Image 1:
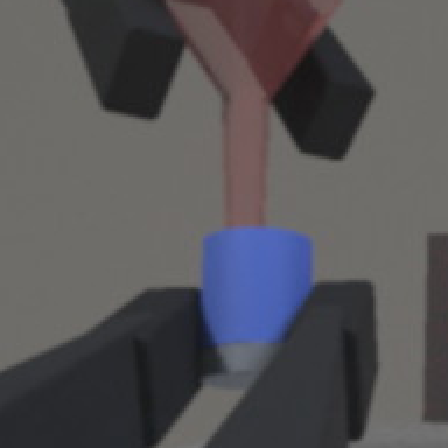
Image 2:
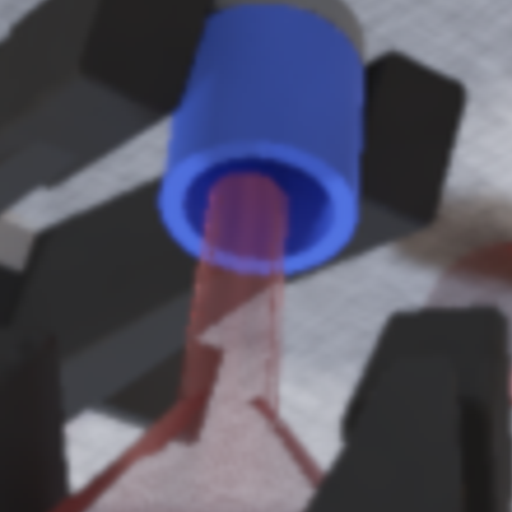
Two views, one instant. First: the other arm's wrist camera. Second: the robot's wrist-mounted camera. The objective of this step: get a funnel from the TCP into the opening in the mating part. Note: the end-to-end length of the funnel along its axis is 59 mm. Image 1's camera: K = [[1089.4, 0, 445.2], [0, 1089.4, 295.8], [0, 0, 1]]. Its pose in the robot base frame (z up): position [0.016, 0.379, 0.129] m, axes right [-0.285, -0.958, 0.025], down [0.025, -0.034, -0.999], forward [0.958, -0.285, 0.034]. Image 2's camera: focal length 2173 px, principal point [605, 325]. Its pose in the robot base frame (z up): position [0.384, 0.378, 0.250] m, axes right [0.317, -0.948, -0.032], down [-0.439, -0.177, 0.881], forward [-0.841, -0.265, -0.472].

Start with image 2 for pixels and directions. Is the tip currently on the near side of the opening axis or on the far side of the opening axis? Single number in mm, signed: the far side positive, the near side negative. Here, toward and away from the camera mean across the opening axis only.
-5
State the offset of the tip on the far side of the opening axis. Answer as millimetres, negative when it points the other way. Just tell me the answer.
-5
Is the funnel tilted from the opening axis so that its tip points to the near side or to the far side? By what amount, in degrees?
0°
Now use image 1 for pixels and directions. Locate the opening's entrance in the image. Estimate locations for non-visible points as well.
[257, 243]
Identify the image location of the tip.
[245, 233]
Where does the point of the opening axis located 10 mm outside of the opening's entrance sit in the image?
[258, 188]
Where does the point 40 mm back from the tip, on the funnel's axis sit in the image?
[246, 25]
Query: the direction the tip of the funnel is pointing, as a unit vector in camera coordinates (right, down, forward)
[0.04, 0.97, -0.24]
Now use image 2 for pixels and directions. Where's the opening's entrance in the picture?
[259, 209]
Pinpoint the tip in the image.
[248, 199]
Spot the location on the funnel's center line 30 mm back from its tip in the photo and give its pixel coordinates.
[223, 458]
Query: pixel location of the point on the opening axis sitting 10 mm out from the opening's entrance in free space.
[252, 288]
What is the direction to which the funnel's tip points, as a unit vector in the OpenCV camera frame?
[-0.04, -0.77, 0.64]
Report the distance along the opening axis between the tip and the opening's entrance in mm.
3 mm
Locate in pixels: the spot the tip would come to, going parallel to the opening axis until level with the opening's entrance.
[250, 175]
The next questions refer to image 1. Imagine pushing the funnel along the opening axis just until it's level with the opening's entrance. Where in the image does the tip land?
[245, 250]
